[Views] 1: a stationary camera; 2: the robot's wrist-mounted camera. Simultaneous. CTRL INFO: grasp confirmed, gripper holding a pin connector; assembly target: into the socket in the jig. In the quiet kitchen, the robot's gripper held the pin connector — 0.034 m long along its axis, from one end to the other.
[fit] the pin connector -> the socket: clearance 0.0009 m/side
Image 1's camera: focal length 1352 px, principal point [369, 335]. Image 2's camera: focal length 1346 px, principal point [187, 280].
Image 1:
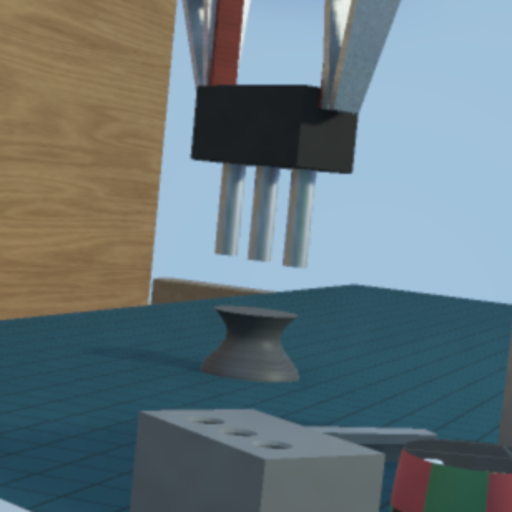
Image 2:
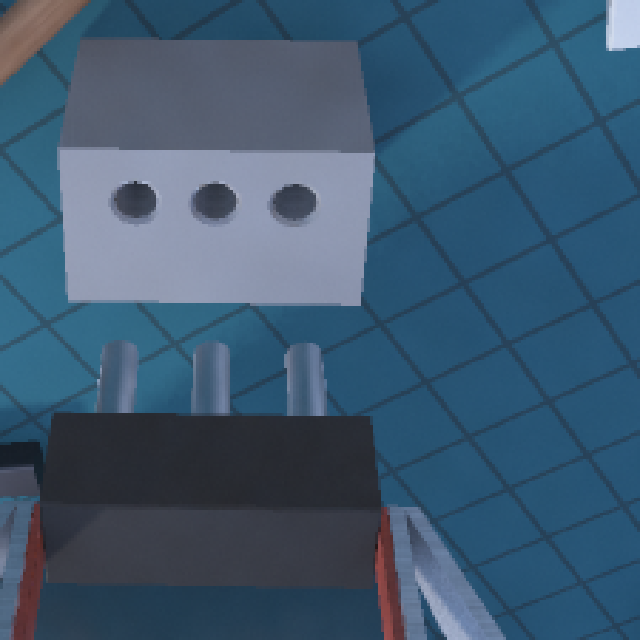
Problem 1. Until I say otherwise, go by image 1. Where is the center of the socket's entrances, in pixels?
[238, 432]

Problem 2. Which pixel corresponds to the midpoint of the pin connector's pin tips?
[259, 260]

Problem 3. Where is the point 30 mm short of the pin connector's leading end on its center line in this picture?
[273, 107]

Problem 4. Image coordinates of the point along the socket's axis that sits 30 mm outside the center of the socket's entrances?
[253, 282]

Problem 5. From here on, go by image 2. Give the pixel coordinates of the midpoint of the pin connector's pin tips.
[212, 354]

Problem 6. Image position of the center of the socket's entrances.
[215, 203]

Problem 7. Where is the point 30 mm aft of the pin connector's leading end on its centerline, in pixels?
[210, 524]

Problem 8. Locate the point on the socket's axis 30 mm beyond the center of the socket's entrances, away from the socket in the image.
[212, 328]

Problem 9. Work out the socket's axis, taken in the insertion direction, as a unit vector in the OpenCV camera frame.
[0.03, -0.60, 0.80]

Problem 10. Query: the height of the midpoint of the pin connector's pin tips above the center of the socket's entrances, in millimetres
34.5 mm

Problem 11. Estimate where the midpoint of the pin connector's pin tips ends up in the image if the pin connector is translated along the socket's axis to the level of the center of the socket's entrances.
[215, 208]

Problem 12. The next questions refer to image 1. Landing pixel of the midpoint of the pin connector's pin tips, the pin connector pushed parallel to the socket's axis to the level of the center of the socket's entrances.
[241, 432]

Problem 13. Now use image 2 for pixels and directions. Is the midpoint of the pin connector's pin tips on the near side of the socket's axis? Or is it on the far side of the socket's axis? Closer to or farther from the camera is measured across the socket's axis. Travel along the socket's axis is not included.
far side

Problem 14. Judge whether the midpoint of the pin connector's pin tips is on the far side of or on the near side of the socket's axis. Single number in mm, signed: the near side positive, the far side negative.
-0.9

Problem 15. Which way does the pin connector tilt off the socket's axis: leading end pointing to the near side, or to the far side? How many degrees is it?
far side, 0.2°

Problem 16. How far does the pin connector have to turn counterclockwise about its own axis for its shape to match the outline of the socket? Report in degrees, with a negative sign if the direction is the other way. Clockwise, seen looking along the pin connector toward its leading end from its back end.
0.0
